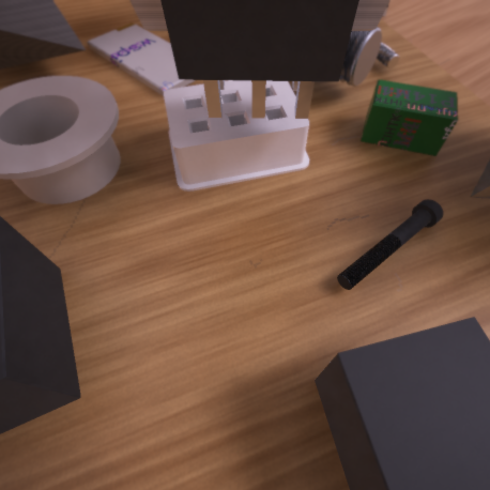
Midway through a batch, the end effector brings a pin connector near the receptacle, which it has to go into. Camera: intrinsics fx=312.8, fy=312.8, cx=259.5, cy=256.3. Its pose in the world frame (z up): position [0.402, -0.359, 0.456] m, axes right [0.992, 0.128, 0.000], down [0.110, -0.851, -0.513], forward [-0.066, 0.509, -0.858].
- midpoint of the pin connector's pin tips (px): (258, 99)
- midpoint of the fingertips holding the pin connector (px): (259, 25)
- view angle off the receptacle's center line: 57°
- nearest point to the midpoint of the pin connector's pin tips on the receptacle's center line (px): (231, 84)
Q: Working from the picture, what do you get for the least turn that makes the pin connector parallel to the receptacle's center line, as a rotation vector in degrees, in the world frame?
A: [-4, -1, 0]
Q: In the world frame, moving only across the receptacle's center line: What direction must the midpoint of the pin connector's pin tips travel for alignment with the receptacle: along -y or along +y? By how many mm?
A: 7 mm +y
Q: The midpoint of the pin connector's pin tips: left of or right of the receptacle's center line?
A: right
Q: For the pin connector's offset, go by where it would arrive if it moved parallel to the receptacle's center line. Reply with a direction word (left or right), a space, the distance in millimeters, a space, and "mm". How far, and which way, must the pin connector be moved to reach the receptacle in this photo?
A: left 8 mm
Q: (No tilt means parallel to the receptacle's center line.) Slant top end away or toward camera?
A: away
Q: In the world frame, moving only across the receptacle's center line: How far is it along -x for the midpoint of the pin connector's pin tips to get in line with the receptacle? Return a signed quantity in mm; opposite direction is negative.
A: +9
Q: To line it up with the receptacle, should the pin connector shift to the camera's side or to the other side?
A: the other side
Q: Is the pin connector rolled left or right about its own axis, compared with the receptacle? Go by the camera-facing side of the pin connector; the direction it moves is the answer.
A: left
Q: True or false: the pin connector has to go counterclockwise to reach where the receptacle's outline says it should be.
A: True.
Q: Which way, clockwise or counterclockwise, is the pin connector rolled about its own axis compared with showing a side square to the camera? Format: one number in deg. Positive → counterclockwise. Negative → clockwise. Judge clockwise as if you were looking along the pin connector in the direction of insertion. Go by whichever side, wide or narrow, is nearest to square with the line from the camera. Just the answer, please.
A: 0
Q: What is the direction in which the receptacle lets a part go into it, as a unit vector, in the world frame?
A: [0.00, 0.00, -1.00]
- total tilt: 4°
